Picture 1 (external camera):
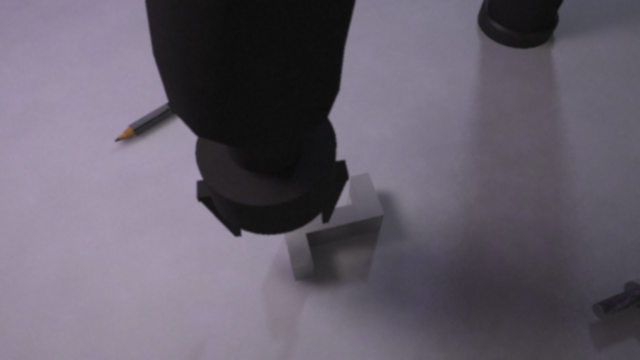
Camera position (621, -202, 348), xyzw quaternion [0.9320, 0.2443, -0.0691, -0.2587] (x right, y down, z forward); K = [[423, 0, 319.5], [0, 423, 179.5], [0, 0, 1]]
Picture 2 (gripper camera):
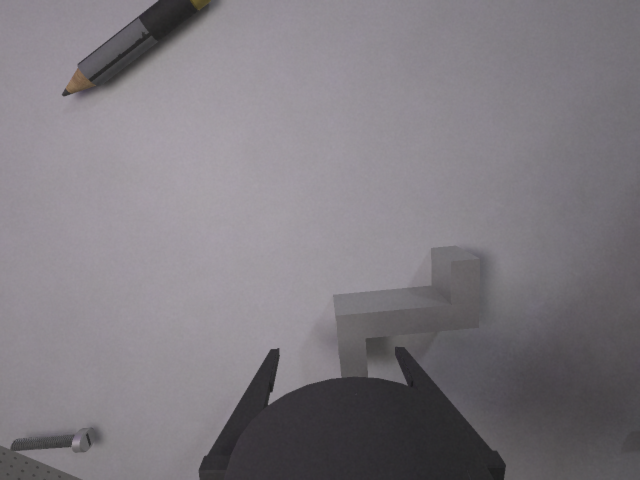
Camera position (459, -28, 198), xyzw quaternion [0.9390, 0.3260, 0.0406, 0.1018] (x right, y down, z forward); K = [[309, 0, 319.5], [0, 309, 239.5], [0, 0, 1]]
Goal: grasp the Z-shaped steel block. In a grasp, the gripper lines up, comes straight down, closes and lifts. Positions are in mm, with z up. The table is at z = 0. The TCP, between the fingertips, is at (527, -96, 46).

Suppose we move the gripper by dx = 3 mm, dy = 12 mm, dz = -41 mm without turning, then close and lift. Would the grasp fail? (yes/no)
yes

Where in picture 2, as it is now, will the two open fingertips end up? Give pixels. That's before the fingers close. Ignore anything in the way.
(301, 307) and (395, 306)
